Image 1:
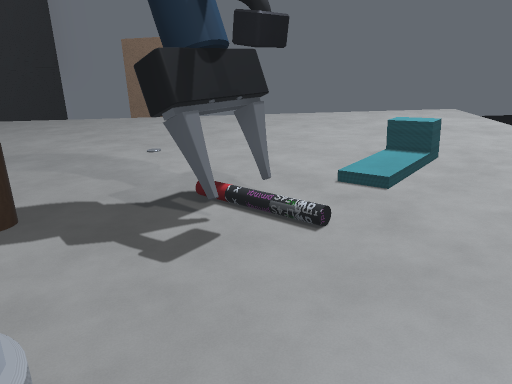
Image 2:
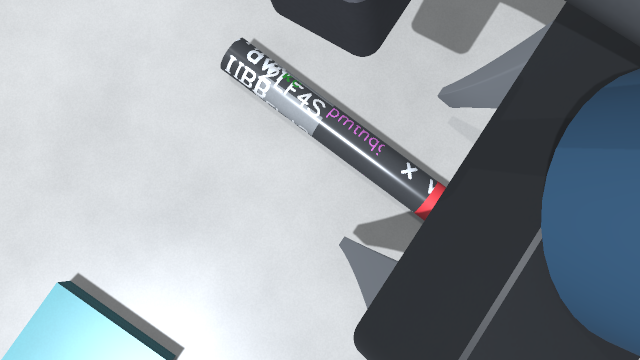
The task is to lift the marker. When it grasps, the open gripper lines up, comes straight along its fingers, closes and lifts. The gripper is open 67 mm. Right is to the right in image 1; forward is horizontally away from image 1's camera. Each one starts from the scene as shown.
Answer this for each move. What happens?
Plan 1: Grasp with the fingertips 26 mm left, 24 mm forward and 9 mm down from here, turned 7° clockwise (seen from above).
It's held firmly, and lifts cleanly.
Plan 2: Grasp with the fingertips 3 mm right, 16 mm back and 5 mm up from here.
The fingers miss it, and close on air.
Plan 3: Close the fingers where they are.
It slips out as the fingers close.
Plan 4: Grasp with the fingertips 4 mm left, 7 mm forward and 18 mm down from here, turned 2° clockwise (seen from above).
A finger hits the table on the way in.
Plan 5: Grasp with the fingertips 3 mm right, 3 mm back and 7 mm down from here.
It's held firmly, and lifts cleanly.
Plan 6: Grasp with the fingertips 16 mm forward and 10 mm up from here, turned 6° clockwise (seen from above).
The fingers miss it, and close on air.
